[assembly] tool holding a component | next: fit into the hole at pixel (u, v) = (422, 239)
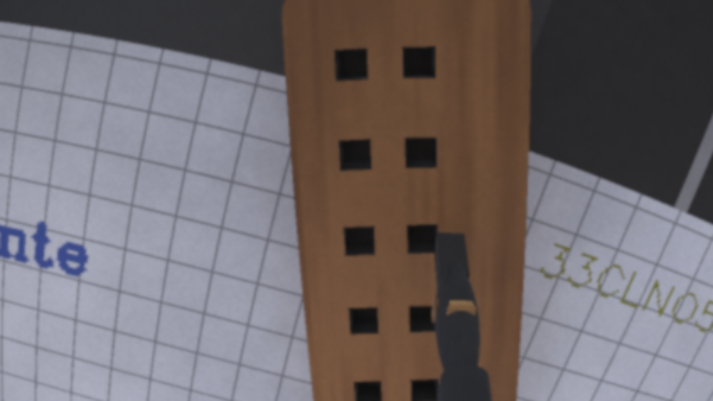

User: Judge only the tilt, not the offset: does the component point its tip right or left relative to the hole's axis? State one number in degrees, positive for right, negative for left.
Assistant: 5
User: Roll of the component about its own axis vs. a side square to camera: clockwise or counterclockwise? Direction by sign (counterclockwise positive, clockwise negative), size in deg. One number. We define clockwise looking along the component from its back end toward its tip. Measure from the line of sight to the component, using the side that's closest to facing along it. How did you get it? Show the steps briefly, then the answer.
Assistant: Across its tip, its midline runs from x=435, y=242 to x=462, y=243
Square to the camera, that would run from x=435, y=244 to x=462, y=241
So it's rolled about 11° clockwise
=> -11
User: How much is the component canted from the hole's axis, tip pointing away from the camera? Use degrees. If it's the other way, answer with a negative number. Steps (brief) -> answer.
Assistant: Tip at x=449, y=243
20 mm back along its center line: x=458, y=335
If it were straight, that would be at x=461, y=289
The difference has a component of 48.3 px farther from the camera
At about 6.92 px/mm, that's 48.3 / 6.92 = 7.0 mm
Its back end leans asin(7.0 / 20) = 20° that way, so its tip points closer to the camera
=> -20
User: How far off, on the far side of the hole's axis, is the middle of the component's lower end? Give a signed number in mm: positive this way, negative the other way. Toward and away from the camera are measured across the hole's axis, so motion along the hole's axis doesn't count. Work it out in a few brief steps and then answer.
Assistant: Tip at x=449, y=243, hole at x=422, y=239
Gap along the axis ≈ 5.4 mm
Pushed straight in, it lands at x=446, y=233
Its miss has a component of 0.9 px closer to the camera
Scale that way ≈ 5.8 px/mm
Offset = 0.9 / 5.8 = 0.2 mm
=> -0.2
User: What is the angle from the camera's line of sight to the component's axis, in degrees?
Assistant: 39
